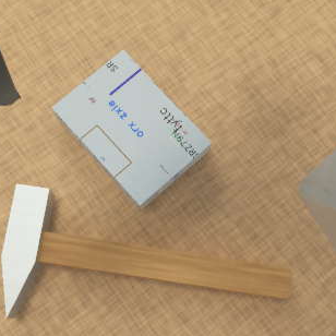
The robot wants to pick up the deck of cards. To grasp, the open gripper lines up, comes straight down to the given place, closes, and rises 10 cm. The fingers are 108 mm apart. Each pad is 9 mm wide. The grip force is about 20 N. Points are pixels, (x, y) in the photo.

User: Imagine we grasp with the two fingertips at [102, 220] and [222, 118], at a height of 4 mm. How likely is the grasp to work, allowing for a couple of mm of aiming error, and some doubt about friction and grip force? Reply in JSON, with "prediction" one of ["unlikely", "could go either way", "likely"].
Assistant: {"prediction": "likely"}
